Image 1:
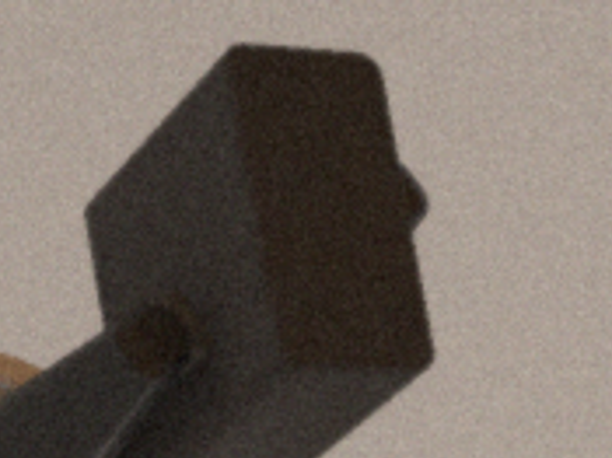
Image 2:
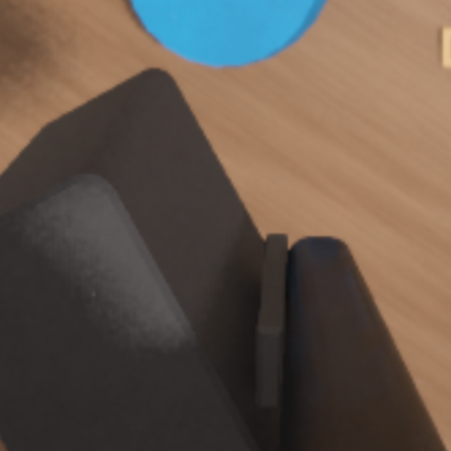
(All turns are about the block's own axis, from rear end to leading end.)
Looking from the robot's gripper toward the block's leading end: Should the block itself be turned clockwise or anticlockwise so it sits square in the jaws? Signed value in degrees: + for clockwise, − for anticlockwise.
30
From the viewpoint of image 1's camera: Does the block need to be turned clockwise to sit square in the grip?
No
